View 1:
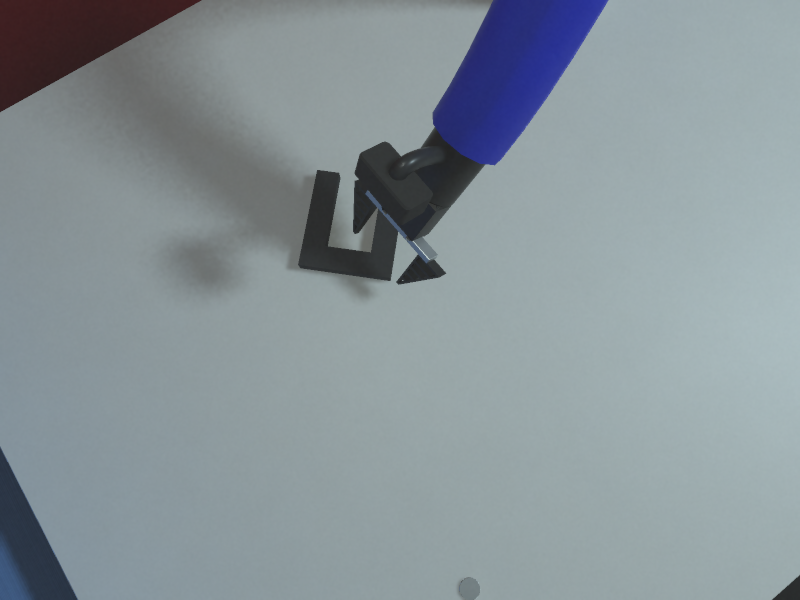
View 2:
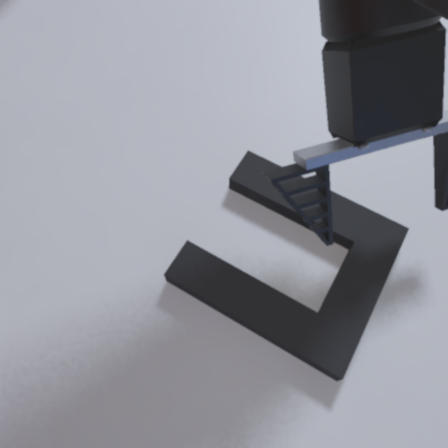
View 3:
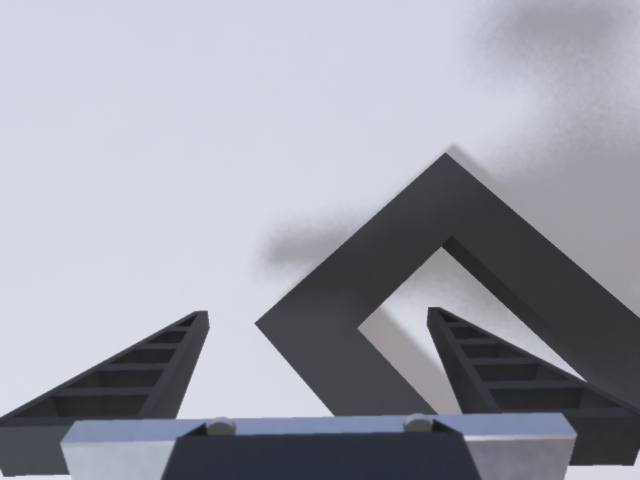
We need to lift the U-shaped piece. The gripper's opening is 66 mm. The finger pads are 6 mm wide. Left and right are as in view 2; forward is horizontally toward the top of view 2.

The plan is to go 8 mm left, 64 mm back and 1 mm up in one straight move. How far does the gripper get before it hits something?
All the way
